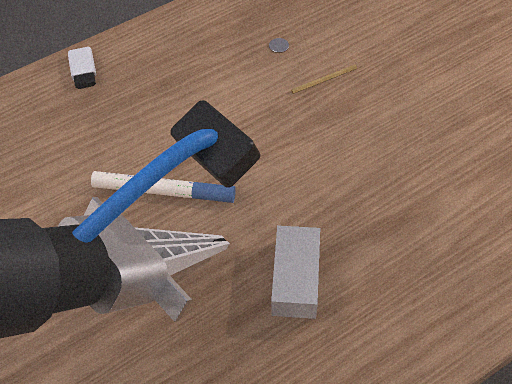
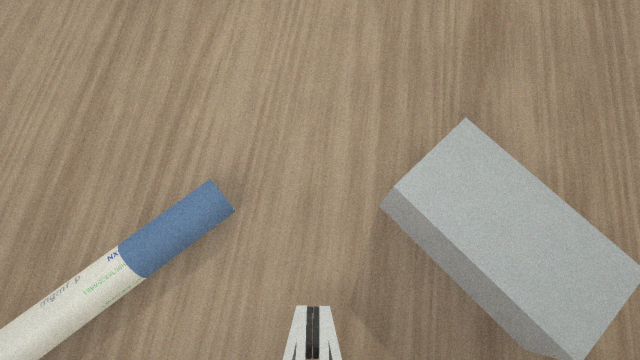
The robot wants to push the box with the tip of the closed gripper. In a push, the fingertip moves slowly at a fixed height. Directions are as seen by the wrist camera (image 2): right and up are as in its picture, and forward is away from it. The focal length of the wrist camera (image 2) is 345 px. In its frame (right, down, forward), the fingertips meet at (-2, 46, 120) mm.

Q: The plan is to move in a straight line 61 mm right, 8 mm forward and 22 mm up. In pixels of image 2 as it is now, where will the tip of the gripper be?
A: (477, 246)

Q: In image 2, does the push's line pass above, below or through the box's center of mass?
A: Through it

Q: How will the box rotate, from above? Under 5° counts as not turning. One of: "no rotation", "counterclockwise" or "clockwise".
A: no rotation
